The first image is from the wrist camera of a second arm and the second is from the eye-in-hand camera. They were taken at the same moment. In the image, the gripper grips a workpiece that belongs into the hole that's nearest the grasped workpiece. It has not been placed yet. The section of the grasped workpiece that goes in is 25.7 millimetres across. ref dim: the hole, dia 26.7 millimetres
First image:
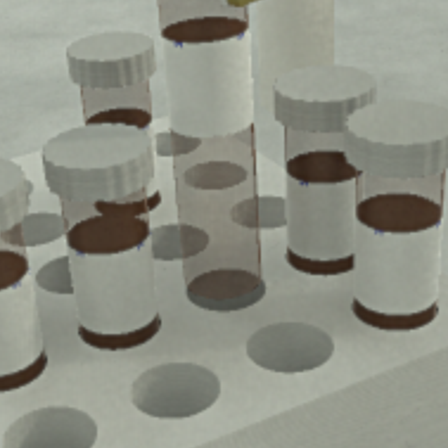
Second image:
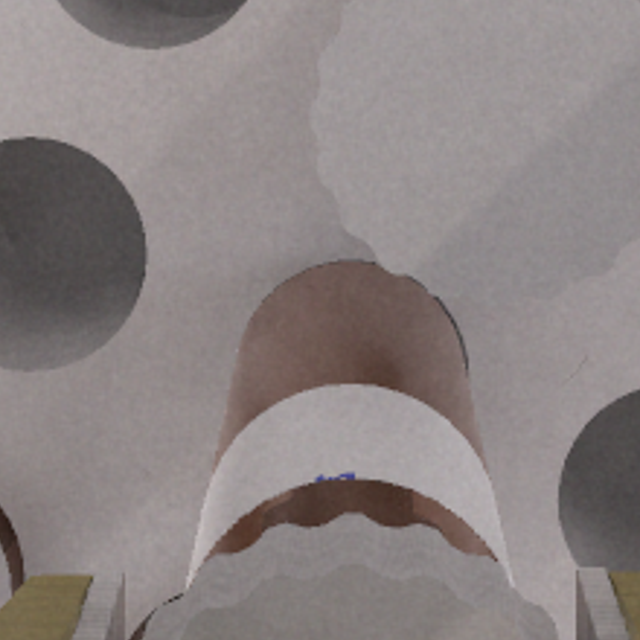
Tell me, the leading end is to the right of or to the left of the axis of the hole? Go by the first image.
left

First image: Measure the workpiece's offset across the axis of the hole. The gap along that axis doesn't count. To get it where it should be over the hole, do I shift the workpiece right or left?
right

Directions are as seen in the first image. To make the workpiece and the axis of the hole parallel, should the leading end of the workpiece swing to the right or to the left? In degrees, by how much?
left, 1°

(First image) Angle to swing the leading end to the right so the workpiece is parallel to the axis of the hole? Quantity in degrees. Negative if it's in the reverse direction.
-1

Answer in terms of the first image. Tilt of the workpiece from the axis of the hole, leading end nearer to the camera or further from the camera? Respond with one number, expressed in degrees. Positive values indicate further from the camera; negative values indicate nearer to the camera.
-1

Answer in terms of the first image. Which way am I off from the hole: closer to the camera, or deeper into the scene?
Closer to the camera.

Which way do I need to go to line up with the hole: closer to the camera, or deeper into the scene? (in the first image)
Deeper into the scene.

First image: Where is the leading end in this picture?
(223, 281)

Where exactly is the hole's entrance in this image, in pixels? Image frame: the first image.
(226, 289)

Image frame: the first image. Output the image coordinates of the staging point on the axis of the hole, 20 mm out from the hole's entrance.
(222, 237)

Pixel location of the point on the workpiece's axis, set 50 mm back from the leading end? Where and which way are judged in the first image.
(212, 140)

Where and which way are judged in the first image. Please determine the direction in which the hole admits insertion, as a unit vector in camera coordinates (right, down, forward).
[0.08, 0.85, 0.52]

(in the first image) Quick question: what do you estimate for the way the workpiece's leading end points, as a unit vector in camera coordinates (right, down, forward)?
[0.09, 0.86, 0.50]

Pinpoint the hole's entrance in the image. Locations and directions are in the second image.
(352, 377)

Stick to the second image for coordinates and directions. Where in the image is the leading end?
(349, 374)

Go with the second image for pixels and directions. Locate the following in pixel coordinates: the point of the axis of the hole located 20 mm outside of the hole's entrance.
(347, 421)

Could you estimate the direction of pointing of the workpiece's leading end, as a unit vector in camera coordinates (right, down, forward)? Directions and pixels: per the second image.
[-0.02, -0.01, 1.00]

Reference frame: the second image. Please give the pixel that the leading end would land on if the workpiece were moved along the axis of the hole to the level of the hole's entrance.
(350, 366)

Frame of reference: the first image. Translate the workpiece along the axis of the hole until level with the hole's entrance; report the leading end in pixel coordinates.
(223, 291)

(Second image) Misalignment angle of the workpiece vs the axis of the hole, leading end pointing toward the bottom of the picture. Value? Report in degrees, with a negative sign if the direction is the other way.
-1
